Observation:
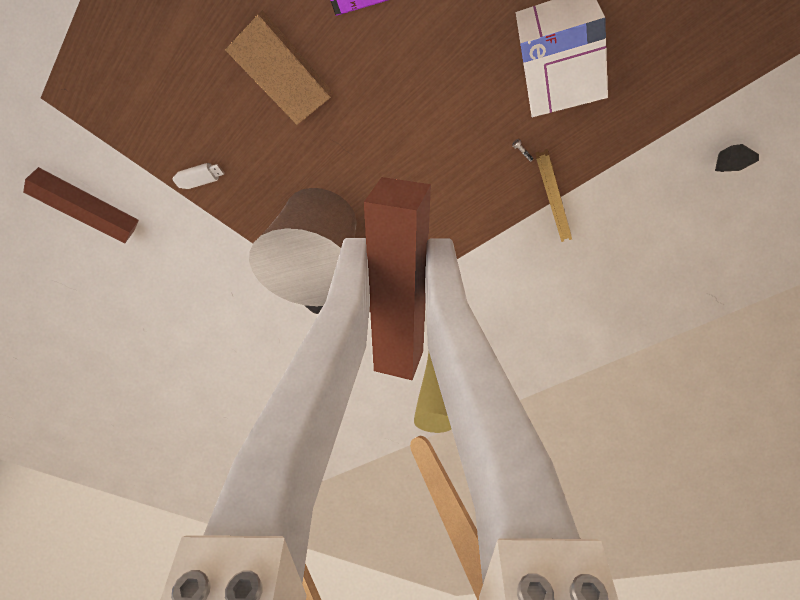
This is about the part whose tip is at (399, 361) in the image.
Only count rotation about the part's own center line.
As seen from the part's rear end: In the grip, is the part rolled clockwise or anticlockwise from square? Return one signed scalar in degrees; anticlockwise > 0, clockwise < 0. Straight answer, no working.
-17
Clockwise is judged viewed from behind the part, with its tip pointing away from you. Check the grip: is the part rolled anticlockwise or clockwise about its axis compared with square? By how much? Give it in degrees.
17° clockwise
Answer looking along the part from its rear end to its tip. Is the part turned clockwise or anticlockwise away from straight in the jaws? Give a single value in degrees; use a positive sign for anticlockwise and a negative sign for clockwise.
-17
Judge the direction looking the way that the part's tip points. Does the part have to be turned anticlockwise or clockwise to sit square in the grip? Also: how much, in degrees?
17° anticlockwise
